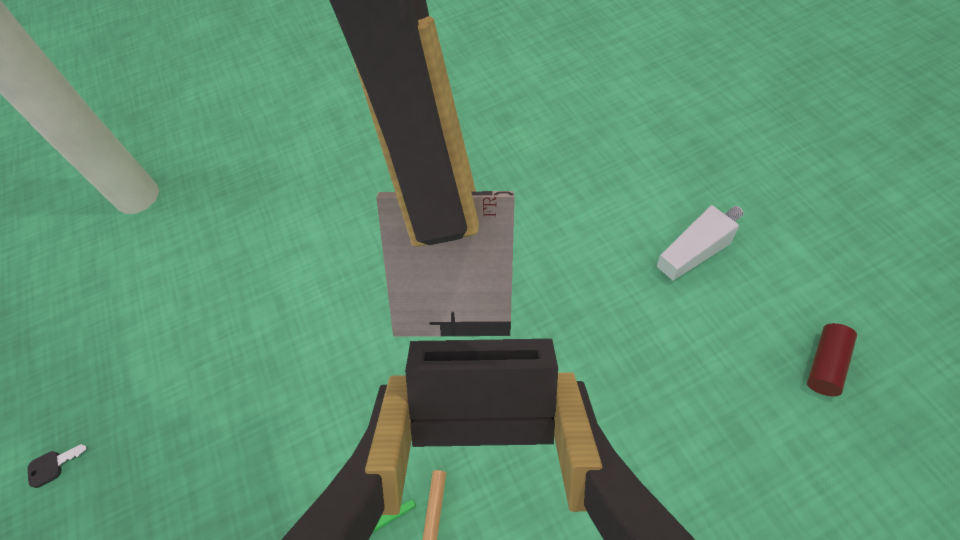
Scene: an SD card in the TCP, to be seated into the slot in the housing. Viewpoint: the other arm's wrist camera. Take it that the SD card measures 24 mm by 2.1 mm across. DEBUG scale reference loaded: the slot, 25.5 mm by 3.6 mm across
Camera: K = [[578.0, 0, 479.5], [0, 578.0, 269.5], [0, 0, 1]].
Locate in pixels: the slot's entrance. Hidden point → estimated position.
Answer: [481, 353]
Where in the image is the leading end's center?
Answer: [452, 333]
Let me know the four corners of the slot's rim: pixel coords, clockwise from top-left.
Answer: [425, 350], [537, 348], [539, 357], [423, 359]
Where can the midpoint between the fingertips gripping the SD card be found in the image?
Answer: [447, 224]
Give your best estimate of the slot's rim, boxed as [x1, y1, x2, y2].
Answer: [423, 348, 539, 359]
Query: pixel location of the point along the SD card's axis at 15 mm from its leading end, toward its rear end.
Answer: [449, 273]
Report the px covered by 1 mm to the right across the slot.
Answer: 4.5
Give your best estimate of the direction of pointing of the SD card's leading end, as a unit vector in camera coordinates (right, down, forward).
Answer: [0.01, 0.83, 0.56]
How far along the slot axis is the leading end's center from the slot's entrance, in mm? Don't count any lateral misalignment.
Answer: 10 mm
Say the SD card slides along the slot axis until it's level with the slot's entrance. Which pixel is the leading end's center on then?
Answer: [453, 372]
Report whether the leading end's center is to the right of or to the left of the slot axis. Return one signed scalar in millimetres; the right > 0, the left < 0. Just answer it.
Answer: -6
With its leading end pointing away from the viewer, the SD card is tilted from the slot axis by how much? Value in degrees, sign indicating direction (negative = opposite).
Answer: 6
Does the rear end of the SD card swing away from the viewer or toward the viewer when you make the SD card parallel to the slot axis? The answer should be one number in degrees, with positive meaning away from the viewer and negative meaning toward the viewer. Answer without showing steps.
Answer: 6
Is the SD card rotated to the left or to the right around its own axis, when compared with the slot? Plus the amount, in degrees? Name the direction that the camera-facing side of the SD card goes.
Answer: 1 degree left
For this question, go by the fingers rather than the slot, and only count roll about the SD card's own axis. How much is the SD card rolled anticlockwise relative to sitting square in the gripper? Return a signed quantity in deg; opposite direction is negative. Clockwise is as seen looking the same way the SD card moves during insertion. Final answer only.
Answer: 0
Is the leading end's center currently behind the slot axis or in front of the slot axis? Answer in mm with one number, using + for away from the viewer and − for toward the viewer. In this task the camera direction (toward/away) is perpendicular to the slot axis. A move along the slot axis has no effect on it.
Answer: -6
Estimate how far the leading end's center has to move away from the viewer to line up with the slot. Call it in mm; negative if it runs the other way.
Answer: 6
